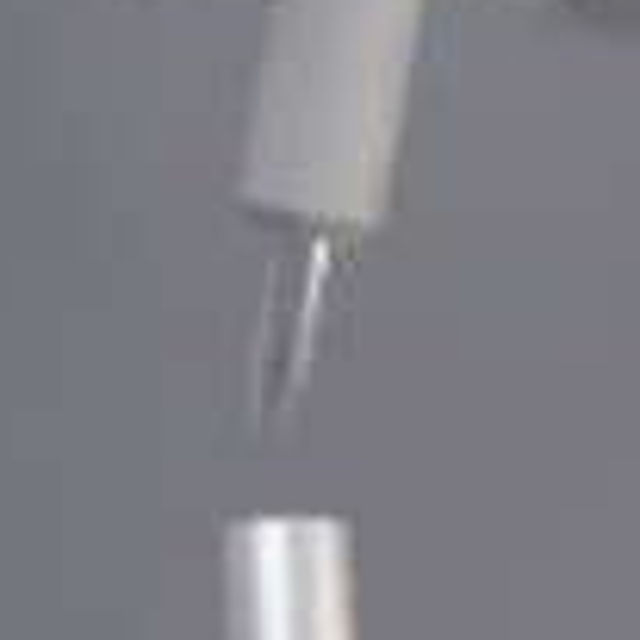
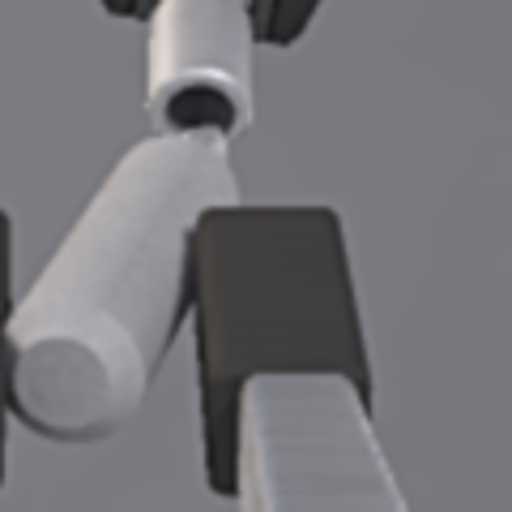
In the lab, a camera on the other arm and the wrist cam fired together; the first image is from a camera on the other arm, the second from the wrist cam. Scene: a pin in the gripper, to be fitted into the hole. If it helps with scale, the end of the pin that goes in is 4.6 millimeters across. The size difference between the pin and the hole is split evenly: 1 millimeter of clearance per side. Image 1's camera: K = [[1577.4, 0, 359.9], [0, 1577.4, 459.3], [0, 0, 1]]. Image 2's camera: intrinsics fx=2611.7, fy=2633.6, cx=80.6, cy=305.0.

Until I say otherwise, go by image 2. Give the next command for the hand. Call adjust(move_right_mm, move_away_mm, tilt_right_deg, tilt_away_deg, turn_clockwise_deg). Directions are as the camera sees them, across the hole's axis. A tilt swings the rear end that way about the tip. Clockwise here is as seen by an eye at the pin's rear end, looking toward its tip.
adjust(-1.5, 1.4, 10, 20, 0)
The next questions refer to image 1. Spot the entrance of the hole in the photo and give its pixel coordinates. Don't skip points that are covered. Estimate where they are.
(284, 522)
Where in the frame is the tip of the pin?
(264, 465)
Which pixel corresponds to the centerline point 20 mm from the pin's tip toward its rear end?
(310, 203)
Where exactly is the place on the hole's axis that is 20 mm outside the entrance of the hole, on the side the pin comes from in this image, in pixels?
(270, 270)
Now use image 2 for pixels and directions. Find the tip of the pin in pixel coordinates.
(216, 130)
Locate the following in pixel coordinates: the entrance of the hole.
(200, 113)
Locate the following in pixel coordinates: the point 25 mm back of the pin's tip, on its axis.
(161, 220)
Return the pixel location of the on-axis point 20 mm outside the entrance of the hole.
(198, 255)
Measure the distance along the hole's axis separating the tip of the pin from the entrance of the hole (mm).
4.4
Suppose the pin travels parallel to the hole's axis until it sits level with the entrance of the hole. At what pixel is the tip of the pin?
(216, 101)
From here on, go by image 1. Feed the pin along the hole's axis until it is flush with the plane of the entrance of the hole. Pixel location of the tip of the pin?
(267, 521)
